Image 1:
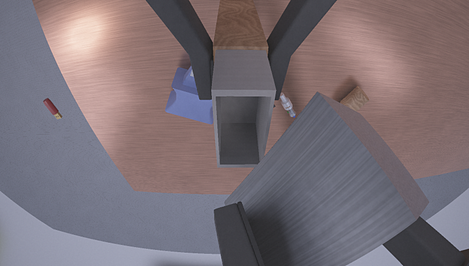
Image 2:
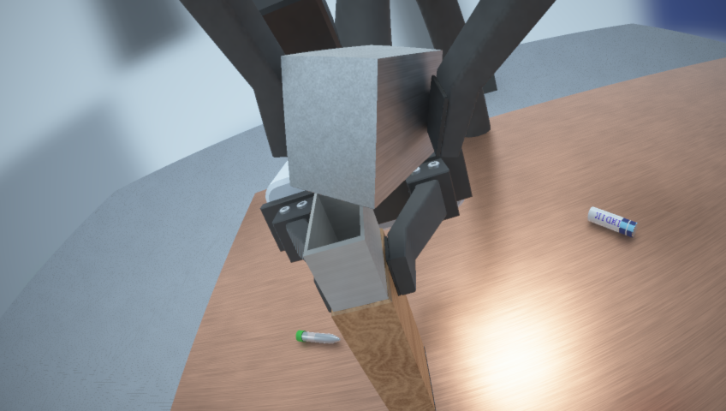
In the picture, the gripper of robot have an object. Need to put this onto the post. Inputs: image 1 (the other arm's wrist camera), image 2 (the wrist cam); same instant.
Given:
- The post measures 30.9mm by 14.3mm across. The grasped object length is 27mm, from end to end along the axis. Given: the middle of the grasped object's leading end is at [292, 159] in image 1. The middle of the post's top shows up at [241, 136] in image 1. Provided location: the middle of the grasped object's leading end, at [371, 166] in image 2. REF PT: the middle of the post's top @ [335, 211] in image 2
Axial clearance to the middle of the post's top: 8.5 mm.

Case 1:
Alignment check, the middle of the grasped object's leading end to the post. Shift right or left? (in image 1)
Left

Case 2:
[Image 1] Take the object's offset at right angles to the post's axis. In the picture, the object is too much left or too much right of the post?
Too much right

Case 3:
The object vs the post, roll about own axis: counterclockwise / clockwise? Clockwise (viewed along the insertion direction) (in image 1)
Clockwise

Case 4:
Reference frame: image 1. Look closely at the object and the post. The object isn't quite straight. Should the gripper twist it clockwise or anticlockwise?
anticlockwise

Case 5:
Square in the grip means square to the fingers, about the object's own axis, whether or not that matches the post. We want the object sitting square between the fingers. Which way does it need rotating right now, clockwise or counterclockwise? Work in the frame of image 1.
It needs rotating counterclockwise, by 30°.

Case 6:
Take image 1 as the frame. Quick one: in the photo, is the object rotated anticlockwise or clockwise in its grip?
It's rotated clockwise in its grip.

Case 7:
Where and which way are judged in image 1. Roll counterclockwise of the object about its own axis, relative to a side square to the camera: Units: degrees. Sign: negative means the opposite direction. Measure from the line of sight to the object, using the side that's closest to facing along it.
31

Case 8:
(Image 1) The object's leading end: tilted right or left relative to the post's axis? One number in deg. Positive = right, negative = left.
-18
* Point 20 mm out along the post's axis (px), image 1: [244, 206]
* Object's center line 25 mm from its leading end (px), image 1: [343, 250]
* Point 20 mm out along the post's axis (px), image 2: [305, 140]
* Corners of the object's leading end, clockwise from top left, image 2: [290, 186], [370, 139], [435, 151], [374, 210]
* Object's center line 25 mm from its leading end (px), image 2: [373, 61]
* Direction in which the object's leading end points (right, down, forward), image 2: [0.00, 0.88, 0.48]
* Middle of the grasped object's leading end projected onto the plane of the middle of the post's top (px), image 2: [381, 196]
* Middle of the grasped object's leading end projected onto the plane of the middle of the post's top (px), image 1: [286, 133]

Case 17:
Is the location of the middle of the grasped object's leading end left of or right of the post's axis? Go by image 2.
Right

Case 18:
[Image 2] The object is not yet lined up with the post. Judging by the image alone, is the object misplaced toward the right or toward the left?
Toward the right

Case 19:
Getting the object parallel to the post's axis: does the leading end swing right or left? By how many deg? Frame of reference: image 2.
Right, 18°

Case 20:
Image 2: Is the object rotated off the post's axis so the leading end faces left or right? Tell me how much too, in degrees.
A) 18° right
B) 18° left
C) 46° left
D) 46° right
B
